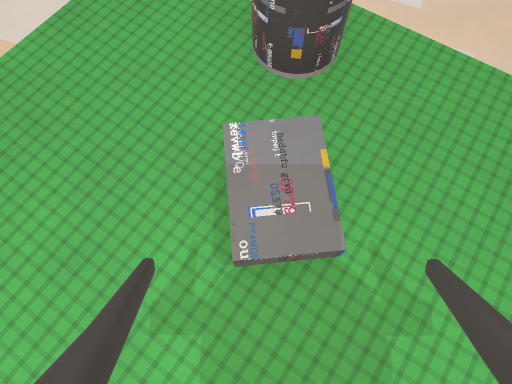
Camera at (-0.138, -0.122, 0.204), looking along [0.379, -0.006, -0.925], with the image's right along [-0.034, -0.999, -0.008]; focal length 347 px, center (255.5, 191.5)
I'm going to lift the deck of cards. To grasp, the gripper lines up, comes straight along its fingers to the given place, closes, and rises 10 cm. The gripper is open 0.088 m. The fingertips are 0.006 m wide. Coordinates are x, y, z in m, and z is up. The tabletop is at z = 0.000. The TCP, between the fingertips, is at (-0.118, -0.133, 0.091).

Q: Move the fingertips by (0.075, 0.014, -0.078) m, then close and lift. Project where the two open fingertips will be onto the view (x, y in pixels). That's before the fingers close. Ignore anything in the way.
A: (176, 166) and (319, 166)

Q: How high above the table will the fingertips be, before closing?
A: 0.013 m

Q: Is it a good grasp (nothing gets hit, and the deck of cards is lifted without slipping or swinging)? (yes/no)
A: no
